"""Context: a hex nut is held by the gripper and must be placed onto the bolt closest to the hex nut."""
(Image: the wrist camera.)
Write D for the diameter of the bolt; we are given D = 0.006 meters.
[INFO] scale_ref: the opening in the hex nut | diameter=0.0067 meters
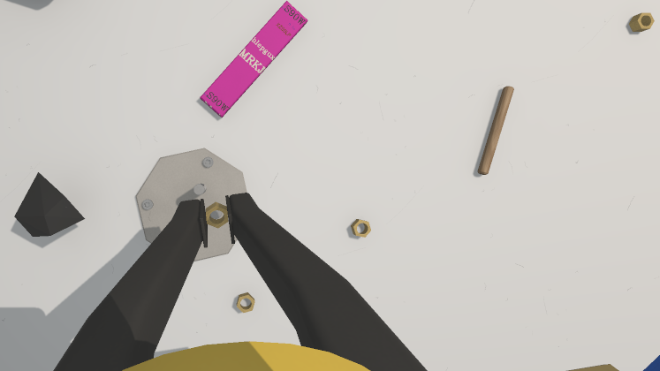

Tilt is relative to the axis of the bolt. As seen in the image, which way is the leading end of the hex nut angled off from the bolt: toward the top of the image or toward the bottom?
top
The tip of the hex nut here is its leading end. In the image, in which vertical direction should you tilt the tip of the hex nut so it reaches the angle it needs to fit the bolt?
Down
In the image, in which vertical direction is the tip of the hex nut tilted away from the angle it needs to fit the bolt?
Up
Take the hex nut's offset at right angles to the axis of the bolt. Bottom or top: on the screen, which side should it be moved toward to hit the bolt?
bottom
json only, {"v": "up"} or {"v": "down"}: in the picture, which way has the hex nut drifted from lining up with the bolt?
{"v": "up"}
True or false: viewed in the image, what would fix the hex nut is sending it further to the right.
False
